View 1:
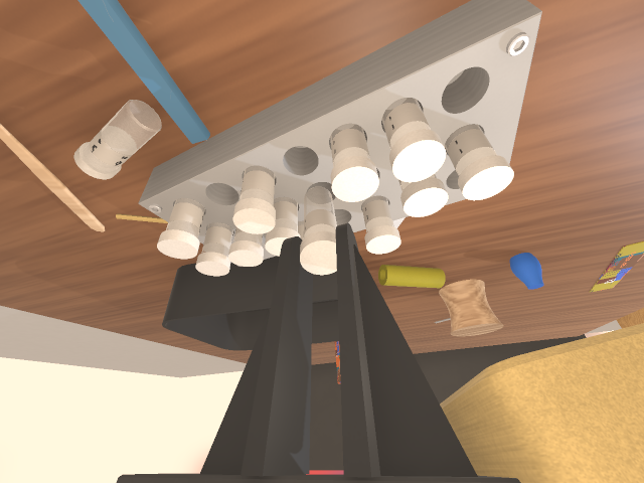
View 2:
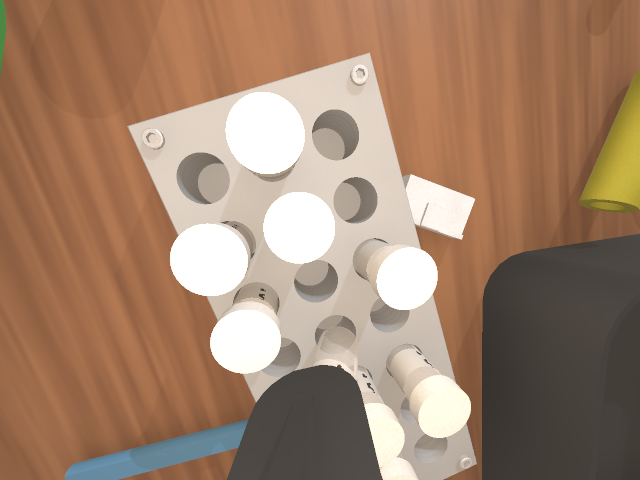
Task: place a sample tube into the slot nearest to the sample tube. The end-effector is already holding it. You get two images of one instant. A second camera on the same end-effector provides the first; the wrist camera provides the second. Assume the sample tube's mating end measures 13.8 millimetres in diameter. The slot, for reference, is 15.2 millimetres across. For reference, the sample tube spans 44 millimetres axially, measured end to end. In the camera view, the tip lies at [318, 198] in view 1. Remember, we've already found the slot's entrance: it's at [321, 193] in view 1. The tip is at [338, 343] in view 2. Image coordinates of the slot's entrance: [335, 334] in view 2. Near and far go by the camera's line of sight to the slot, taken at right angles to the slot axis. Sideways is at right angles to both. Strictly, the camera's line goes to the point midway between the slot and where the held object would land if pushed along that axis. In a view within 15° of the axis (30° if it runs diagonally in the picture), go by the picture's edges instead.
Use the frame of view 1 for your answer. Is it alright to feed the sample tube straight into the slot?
No. Swing the sample tube's tail end 18.0° farther from the camera, pivoting on its tip. Move the sample tube 2 mm right and 1 mm closer to the camera. Then slide it straight in.
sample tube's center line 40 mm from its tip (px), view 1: [322, 251]
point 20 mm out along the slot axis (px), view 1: [324, 225]
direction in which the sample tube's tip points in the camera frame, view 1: [-0.05, -0.64, 0.76]
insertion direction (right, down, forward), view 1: [-0.05, -0.85, 0.53]
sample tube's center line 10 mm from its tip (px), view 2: [335, 359]
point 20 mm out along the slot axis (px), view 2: [350, 369]
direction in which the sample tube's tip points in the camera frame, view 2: [0.16, -0.13, 0.98]
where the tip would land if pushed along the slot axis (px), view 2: [337, 340]
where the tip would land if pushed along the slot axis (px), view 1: [317, 194]
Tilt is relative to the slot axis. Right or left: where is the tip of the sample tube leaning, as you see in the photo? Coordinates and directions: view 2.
right
